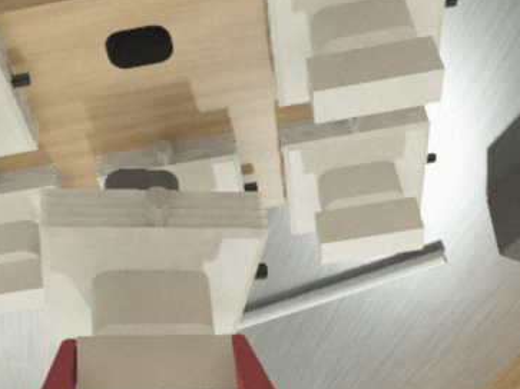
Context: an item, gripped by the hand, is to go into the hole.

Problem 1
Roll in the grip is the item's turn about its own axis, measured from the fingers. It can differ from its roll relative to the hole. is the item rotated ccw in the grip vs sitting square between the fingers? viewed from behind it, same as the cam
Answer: no
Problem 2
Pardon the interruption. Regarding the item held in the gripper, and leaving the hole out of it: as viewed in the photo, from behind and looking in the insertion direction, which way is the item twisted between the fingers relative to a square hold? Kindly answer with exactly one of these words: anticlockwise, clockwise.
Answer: clockwise
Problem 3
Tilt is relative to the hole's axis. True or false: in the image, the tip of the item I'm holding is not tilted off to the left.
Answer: False
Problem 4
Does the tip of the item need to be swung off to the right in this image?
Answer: Yes.
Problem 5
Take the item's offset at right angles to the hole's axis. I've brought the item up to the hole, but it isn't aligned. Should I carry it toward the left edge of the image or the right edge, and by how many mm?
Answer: The right edge, 0.7 mm
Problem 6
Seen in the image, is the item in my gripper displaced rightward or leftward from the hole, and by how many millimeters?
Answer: Leftward, 0.7 mm
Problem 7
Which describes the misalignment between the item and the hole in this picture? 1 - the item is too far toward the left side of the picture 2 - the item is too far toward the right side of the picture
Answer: 1
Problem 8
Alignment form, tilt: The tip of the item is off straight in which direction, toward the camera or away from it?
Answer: The tip is off straight by 1.9° toward the camera.
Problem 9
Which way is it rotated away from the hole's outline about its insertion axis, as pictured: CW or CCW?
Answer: CW
